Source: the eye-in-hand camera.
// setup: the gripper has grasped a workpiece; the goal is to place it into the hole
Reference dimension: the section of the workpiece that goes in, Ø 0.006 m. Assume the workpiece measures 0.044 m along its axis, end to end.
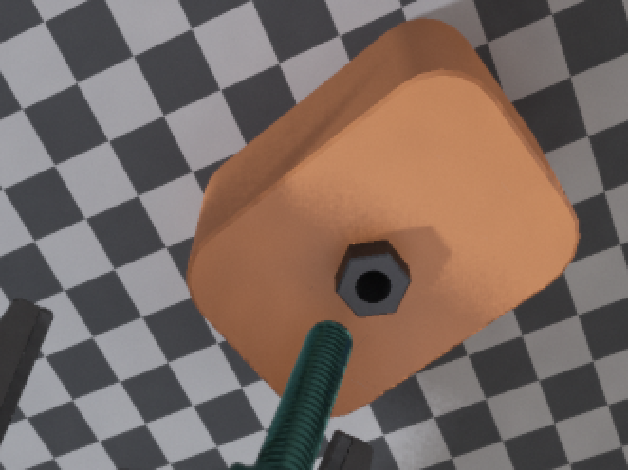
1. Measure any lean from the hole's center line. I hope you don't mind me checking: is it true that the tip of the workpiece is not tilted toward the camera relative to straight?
Yes
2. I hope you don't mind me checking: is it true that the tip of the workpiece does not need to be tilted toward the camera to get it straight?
No
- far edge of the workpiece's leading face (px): [332, 361]
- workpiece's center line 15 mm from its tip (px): [307, 401]
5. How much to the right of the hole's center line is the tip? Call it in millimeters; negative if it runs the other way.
-6.9
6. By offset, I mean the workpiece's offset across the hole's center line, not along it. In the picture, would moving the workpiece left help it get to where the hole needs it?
No
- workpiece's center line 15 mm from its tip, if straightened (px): [332, 404]
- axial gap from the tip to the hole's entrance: 59.0 mm
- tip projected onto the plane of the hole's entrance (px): [325, 175]
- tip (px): [330, 340]
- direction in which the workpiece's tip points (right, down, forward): [0.21, -0.53, 0.82]
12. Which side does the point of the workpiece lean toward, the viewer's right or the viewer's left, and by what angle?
The viewer's right, 10°
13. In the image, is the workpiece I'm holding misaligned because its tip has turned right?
Yes
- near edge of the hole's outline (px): [372, 270]
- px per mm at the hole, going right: 5.6
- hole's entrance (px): [373, 287]
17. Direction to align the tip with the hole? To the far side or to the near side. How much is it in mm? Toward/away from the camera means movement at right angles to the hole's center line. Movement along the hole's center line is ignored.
far side, 21.4 mm
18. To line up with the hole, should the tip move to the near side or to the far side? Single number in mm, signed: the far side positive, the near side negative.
21.4
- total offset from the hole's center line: 22.5 mm
